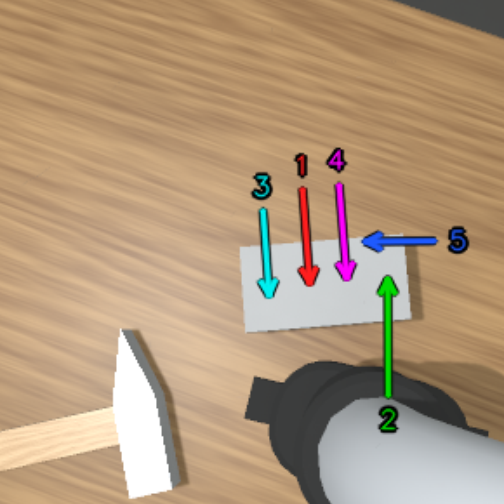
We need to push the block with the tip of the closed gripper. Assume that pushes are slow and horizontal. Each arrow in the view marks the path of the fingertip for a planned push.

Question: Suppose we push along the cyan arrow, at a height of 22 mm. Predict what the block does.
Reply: It slides, and turns counterclockwise by about 30° (seen from above).
